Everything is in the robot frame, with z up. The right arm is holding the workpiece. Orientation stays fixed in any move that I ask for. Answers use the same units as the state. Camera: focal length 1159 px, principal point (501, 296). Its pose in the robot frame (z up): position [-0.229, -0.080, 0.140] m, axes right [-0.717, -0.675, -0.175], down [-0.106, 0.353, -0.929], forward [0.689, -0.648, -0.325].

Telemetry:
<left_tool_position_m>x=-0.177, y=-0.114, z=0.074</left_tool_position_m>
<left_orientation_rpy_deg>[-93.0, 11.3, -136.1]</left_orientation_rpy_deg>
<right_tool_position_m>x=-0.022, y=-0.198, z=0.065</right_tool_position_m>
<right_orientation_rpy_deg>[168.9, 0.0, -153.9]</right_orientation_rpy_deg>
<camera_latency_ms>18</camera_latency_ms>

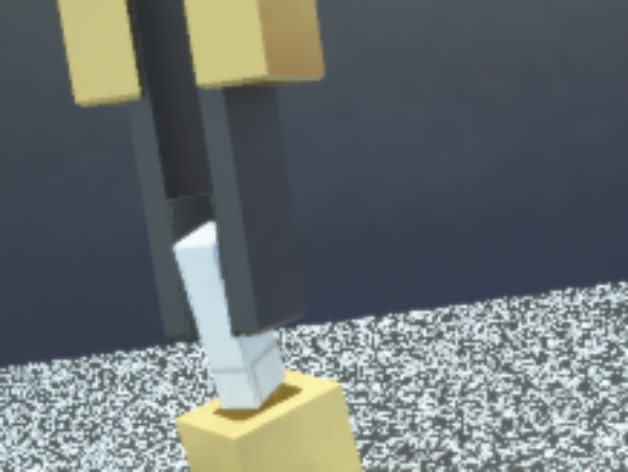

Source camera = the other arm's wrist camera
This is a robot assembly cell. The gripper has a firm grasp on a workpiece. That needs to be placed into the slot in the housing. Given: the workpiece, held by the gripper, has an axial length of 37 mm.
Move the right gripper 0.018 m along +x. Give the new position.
x=-0.004, y=-0.198, z=0.065
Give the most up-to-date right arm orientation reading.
[168.9, 0.0, -153.9]
